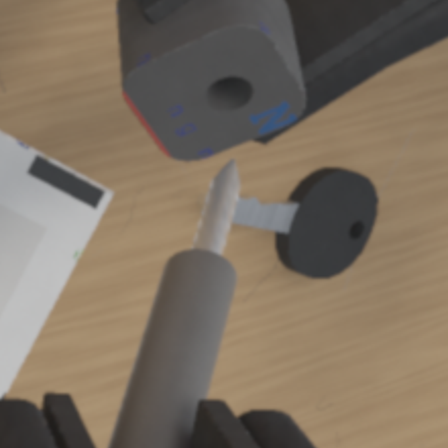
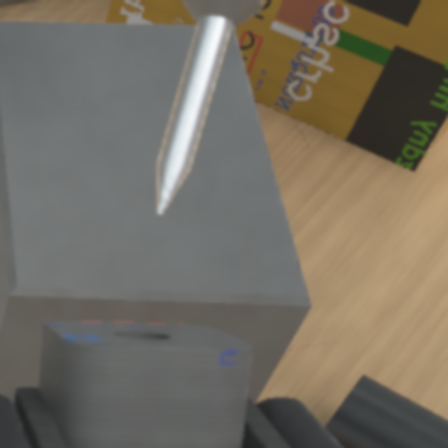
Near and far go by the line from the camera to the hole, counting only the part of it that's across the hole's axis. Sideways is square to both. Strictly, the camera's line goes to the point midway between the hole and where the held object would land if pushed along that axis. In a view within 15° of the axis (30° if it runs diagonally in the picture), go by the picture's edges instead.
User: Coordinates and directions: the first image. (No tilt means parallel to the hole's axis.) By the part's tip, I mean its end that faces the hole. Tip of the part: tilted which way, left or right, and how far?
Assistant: 13° to the right
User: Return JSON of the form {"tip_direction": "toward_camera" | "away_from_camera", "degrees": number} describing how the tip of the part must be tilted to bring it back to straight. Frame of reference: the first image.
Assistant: {"tip_direction": "toward_camera", "degrees": 10}
